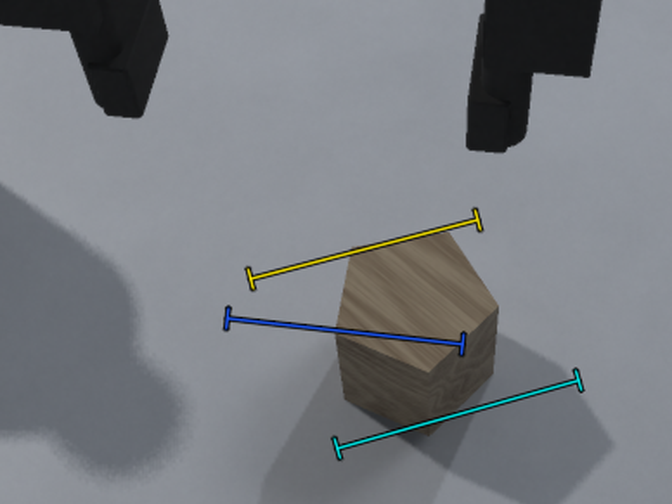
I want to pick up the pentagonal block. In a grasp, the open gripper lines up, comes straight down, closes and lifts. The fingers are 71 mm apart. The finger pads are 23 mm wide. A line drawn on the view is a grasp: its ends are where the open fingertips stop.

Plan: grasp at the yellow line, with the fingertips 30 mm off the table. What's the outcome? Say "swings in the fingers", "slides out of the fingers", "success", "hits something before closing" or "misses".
success
